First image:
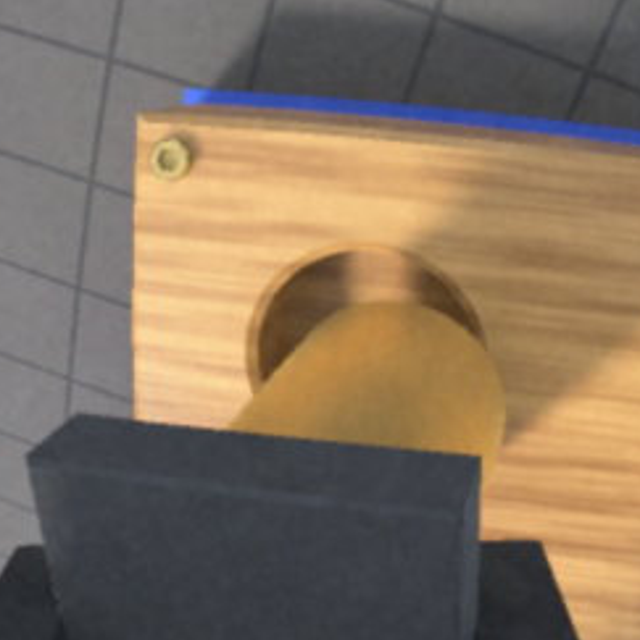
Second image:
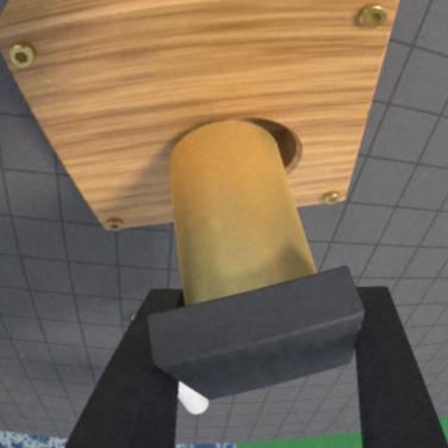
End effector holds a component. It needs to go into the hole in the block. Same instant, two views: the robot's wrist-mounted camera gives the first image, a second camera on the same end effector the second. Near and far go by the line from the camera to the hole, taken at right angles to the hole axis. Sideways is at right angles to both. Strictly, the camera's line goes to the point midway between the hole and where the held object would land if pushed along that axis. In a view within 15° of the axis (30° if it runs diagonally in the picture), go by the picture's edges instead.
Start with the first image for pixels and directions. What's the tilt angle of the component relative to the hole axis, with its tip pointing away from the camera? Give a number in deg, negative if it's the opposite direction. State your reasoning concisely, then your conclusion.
Tip at (398, 400)
30 mm back along its center line: (326, 526)
If it were straight, that would be at (352, 508)
The difference has a component of 29.2 px away from the camera
At about 9.02 px/mm, that's 29.2 / 9.02 = 3.2 mm
Its rear end leans asin(3.2 / 30) = 6° that way, so its tip points towards the camera
So: -6

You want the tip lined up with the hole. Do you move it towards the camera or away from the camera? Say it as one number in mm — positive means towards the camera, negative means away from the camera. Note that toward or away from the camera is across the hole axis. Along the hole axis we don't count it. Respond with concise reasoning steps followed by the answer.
The first image: tip at (398, 400), hole at (364, 363)
The second image: tip at (223, 157), hole at (242, 158)
Let g be the gap along the axis, d the offset away from the first image's camera, and s the offset to the right in the first image
s ≈ 5.8 mm
In the first image it looks 1.8 mm out along the axis: 0.36 g + 0.93 d - 0.06 s = 1.8
In the second image it looks -1.0 mm out along the axis: 0.8 g - 0.55 d - 0.22 s = -1.0
Solving: g = 1.5 mm, d = 1.7 mm
So: 1.7

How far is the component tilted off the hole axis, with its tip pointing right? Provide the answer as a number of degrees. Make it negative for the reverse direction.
3

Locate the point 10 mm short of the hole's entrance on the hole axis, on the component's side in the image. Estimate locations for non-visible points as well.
(348, 390)

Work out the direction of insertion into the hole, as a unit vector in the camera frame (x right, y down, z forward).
[0.10, -0.30, 0.95]

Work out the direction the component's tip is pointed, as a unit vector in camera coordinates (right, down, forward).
[0.19, -0.36, 0.91]

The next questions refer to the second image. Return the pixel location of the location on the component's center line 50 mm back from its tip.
(268, 356)

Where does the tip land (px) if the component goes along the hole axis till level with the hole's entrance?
(222, 152)

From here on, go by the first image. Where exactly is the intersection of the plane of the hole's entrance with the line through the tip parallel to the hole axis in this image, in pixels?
(400, 395)
